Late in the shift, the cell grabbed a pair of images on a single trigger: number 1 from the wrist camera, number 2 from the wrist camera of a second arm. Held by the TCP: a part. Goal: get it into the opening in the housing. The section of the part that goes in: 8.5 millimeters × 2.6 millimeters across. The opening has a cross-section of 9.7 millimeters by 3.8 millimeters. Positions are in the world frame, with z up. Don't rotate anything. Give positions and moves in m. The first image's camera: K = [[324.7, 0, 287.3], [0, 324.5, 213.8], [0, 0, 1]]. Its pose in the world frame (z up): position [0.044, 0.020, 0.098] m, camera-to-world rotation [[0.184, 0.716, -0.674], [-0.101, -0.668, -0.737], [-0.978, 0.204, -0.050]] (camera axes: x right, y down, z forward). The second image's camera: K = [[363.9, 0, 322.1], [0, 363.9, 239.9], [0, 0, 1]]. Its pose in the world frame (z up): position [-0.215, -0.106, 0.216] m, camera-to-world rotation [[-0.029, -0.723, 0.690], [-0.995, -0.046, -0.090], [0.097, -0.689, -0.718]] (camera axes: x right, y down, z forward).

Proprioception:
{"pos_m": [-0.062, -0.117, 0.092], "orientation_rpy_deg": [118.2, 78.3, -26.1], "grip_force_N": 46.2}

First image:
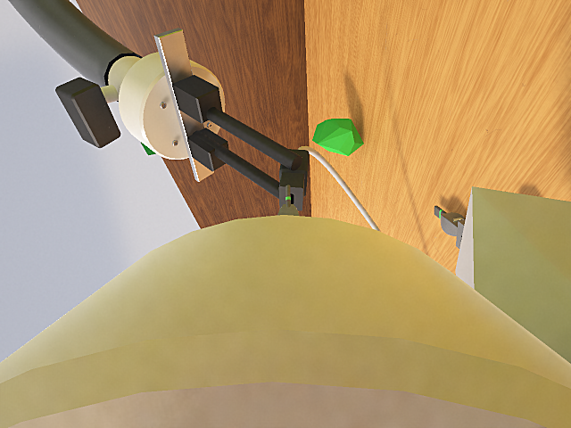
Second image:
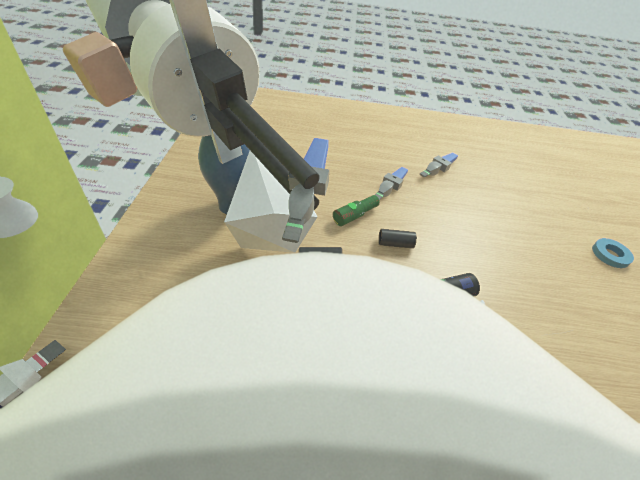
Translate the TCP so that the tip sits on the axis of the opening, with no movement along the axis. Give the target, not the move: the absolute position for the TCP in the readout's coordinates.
[-0.062, -0.132, 0.093]
